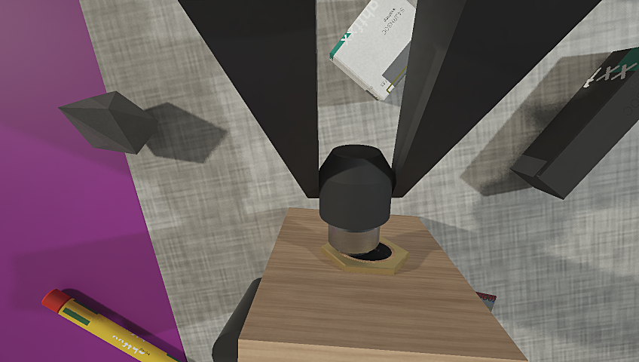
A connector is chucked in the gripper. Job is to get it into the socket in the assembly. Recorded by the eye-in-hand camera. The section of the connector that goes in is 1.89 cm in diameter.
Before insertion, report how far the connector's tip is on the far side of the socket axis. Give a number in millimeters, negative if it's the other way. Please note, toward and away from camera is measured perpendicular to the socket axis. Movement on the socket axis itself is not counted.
-1.2

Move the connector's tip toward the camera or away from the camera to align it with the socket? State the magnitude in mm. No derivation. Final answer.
1.2 mm away

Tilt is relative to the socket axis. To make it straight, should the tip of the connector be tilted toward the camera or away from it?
The tip should be tilted 9° toward the camera.

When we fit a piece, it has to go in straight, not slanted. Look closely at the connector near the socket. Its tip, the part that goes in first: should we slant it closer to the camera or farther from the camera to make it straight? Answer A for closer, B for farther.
A

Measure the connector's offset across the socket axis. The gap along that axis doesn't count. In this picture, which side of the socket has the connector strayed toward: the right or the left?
It has strayed toward the left.

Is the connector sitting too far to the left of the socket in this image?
Yes

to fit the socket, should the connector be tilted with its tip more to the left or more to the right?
left

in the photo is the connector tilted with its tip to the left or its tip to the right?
right
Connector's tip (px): [353, 245]
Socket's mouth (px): [365, 249]
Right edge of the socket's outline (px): [391, 252]
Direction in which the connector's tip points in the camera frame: [0.01, 0.93, 0.37]
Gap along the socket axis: 1.3 mm
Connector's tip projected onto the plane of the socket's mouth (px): [352, 248]
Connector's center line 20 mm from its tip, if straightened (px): [357, 194]
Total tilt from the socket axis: 10 deg
